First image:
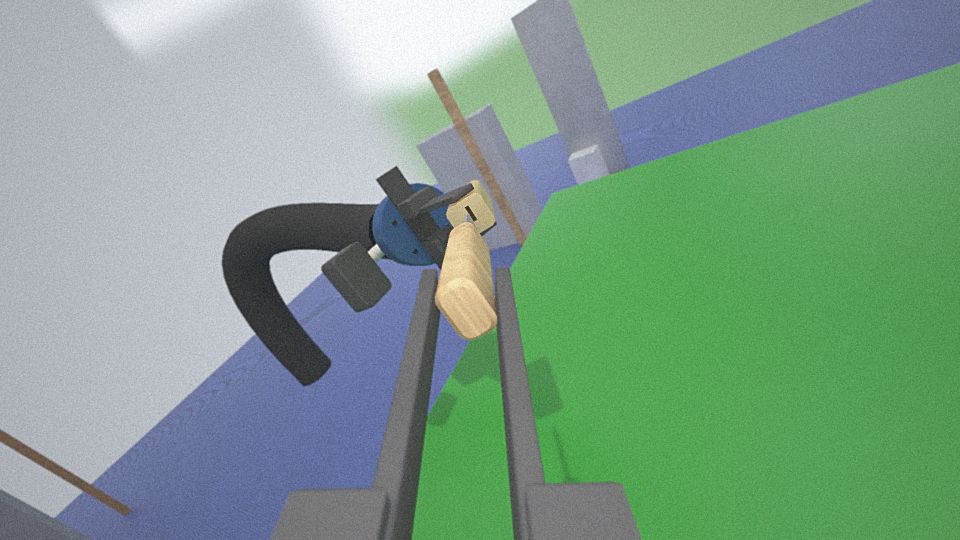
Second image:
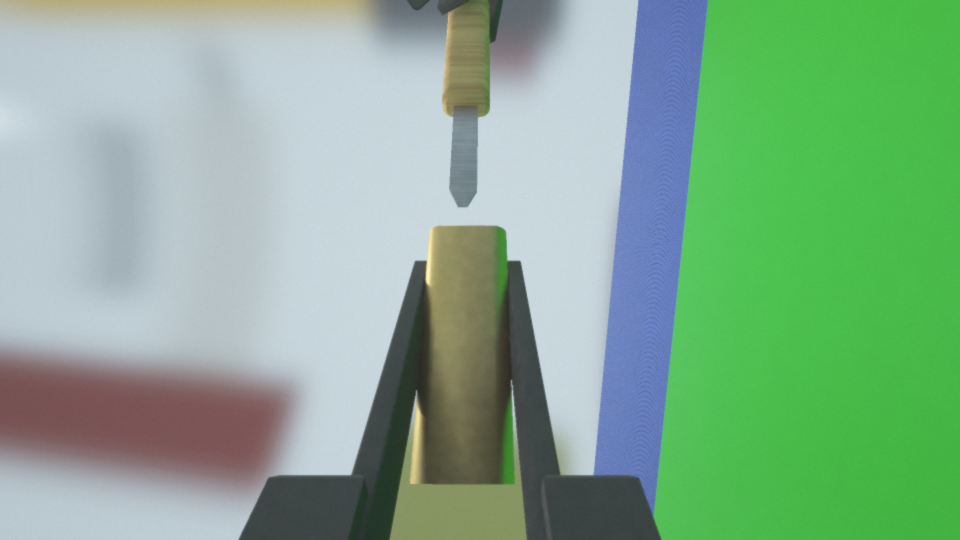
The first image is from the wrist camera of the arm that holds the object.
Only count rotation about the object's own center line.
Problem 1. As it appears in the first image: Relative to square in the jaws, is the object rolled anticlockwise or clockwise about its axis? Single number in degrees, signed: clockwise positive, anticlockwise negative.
-31.4
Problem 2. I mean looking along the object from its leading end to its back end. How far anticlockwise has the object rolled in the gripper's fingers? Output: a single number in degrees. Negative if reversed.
-31.4
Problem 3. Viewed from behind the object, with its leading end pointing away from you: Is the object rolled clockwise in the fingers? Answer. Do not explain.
No
